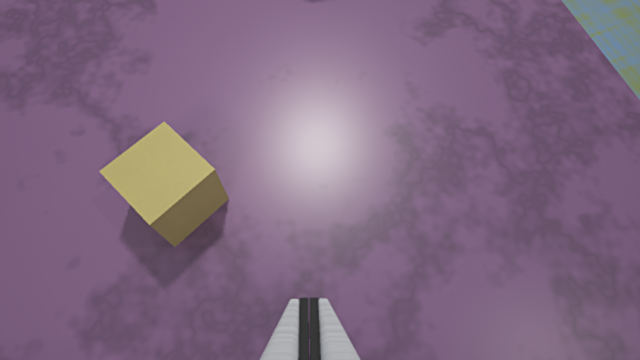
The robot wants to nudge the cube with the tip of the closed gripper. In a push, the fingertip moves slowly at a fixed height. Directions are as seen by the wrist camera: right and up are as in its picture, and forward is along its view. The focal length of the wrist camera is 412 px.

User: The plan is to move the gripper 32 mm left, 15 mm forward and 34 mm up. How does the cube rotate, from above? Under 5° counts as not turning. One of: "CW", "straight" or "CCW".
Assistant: CCW
